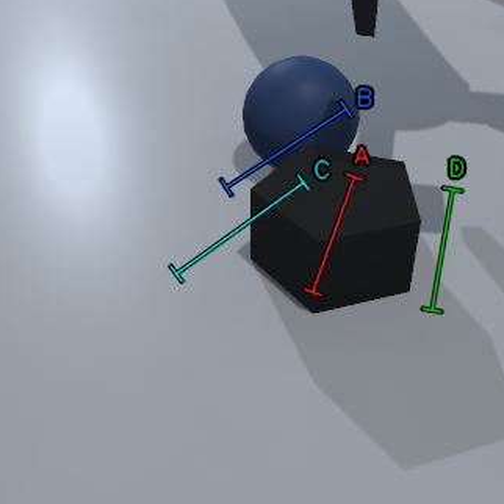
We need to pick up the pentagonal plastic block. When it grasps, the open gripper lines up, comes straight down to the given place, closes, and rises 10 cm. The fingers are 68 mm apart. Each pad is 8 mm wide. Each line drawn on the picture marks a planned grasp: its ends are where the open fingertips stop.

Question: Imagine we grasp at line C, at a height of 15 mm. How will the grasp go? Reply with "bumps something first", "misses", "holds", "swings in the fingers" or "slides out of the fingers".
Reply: bumps something first
